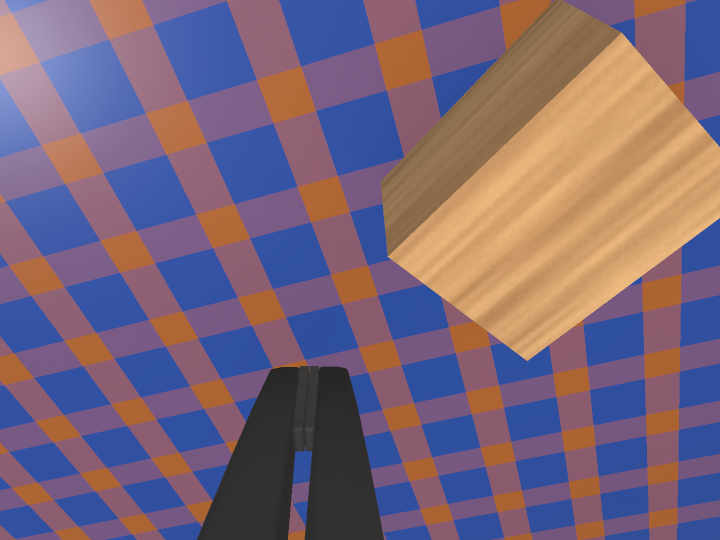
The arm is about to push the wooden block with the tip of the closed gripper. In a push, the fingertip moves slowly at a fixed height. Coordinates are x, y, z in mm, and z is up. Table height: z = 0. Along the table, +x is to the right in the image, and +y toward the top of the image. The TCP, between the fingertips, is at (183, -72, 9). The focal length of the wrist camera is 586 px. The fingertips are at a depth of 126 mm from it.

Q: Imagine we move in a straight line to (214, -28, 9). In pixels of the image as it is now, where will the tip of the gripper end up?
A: (470, 188)

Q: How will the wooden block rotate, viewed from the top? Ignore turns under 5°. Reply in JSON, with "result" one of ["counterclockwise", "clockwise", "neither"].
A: {"result": "clockwise"}
